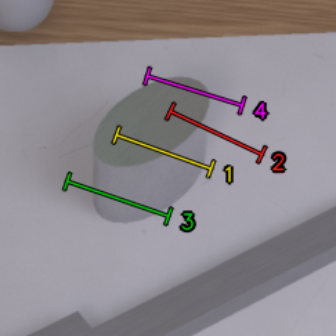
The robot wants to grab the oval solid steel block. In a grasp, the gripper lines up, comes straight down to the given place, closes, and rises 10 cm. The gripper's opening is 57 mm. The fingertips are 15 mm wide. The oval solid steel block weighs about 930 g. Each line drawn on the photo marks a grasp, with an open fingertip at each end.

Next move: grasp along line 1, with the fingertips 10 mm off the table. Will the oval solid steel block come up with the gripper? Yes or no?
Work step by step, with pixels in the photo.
Open fingertips: (116, 135) and (210, 168)
Way in: clear.
The fingers overlap it by 32 mm from their tips.
Width at the pads: 45 mm
Once gripped, the pads press on it head-on.
Weight: about 930 g
Center of mass: (151, 149), 11 mm horizontally from the middle of where it's gripped
The pads can hold that.
Answer: Yes
